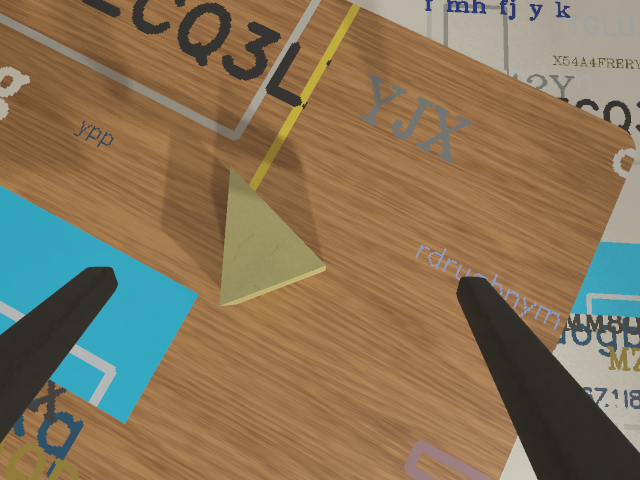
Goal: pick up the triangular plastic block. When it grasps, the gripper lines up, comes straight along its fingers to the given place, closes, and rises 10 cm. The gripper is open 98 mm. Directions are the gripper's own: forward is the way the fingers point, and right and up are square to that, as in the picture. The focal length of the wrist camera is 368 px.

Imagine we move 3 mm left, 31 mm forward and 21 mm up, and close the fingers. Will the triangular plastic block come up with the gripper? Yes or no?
No

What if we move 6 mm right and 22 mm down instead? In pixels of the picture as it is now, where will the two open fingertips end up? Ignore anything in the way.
[154, 333] and [462, 342]
